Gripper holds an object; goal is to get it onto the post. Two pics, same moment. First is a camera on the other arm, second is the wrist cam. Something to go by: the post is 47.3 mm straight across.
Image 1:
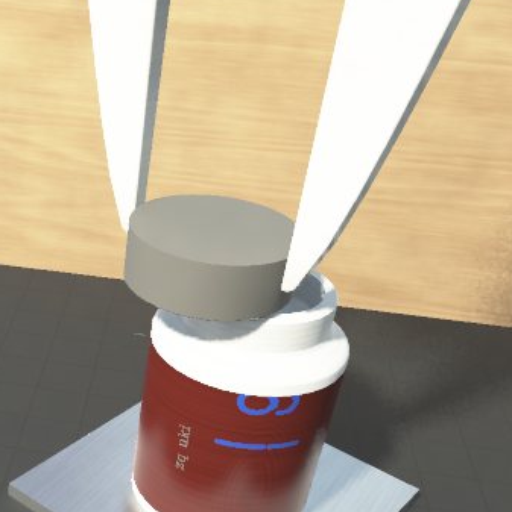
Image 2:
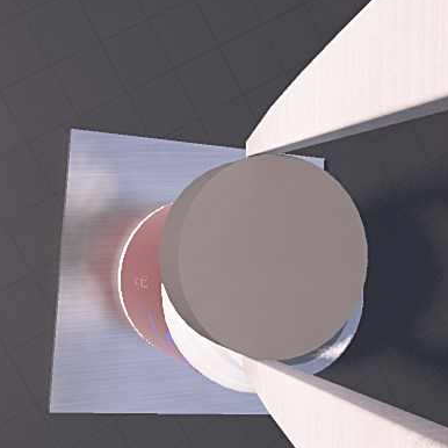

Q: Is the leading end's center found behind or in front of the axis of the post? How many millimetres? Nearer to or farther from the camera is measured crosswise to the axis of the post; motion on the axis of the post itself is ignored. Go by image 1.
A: in front, 7 mm

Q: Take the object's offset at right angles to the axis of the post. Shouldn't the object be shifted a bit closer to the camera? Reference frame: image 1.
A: No

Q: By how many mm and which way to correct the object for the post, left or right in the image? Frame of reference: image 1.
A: 16 mm right

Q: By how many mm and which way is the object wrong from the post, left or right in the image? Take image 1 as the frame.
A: 16 mm left
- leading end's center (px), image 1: [207, 280]
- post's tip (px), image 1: [260, 283]
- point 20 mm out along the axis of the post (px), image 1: [273, 221]
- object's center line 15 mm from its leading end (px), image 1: [215, 233]
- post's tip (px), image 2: [290, 295]
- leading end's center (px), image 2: [248, 255]
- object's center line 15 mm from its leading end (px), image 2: [273, 256]
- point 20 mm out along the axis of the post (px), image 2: [327, 302]
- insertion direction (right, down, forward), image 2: [-0.26, 0.02, 0.97]
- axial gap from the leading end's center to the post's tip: 2 mm
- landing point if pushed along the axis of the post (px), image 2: [246, 254]
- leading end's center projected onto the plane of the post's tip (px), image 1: [206, 285]

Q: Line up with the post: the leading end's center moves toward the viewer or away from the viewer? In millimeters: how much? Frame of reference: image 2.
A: away, 15 mm

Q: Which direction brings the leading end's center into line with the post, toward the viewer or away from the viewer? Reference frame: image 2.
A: away
